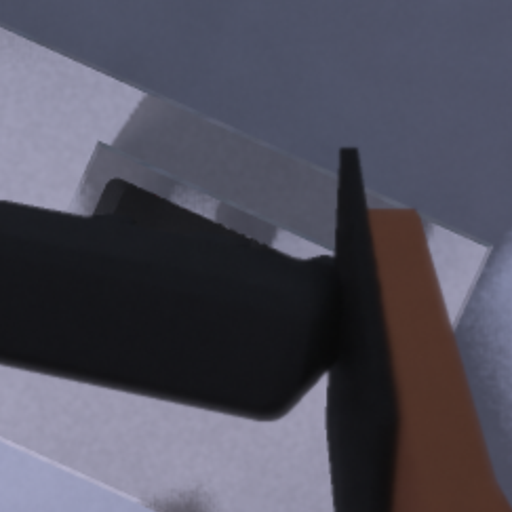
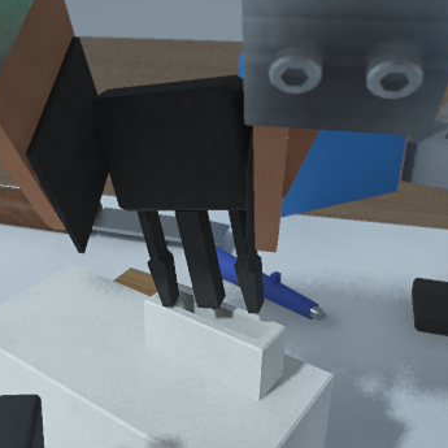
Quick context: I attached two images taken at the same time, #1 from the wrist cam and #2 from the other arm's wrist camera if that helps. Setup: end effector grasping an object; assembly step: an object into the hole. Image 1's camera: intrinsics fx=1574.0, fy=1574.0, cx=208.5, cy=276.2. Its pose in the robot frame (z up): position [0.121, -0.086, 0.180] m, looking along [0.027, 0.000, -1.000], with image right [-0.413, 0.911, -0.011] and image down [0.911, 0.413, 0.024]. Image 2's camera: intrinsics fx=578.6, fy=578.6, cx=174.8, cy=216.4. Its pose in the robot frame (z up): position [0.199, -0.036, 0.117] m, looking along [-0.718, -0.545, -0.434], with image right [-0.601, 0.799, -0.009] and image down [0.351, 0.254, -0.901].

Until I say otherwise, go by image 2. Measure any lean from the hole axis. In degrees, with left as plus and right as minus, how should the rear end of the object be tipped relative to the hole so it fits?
-12°
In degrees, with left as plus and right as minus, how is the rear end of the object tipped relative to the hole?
+12°
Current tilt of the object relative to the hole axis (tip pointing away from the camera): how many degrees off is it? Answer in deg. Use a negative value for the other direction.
+2
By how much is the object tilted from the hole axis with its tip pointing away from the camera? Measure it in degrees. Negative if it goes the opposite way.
+2
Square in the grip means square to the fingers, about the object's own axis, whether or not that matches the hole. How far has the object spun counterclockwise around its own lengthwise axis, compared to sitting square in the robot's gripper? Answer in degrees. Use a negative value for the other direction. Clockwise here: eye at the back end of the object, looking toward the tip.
-10
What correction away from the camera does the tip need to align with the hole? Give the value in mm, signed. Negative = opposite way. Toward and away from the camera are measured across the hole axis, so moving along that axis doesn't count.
+0.1
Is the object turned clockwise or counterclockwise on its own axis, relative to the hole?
Counterclockwise
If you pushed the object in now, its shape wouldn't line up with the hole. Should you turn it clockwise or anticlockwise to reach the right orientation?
Turn it clockwise.
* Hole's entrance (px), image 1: (224, 258)
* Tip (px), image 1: (222, 260)
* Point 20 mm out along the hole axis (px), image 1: (223, 262)
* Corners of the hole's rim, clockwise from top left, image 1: (110, 174), (363, 288), (337, 343), (85, 229)
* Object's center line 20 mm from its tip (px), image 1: (163, 282)
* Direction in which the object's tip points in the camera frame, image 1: [0.21, -0.08, 0.98]
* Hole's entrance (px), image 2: (212, 312)
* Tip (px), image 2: (212, 303)
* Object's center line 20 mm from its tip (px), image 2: (190, 210)
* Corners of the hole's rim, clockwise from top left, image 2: (158, 298), (173, 287), (271, 327), (257, 340)
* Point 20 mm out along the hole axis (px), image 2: (214, 217)
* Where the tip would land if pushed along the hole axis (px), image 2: (211, 312)
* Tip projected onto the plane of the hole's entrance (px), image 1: (222, 260)
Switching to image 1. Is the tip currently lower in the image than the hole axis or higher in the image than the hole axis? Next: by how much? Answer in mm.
Lower, 0.1 mm
